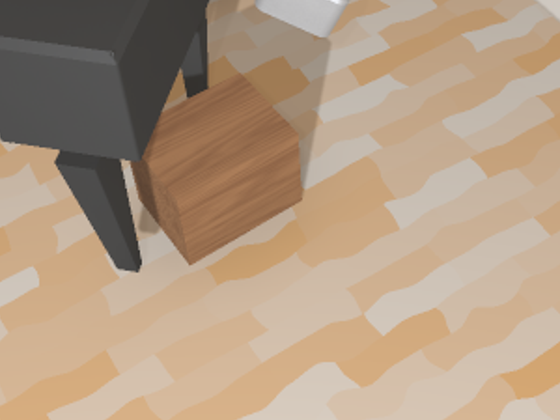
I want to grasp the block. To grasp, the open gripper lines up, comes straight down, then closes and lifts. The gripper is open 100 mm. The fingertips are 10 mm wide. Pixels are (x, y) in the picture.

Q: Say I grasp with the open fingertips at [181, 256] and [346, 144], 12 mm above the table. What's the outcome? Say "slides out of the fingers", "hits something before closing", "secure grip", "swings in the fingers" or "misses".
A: secure grip
